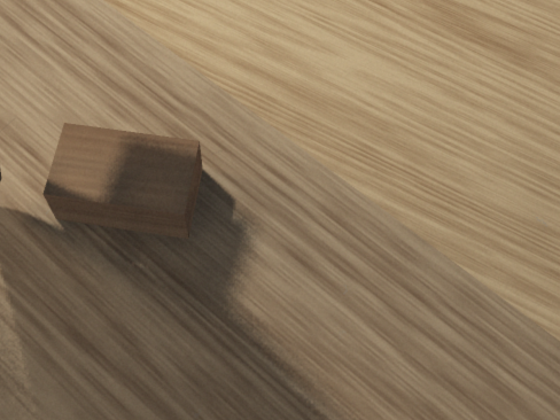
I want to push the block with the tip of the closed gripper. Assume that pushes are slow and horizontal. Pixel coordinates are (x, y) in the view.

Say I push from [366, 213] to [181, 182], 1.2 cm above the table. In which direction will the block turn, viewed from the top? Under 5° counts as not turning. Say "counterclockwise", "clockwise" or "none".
none
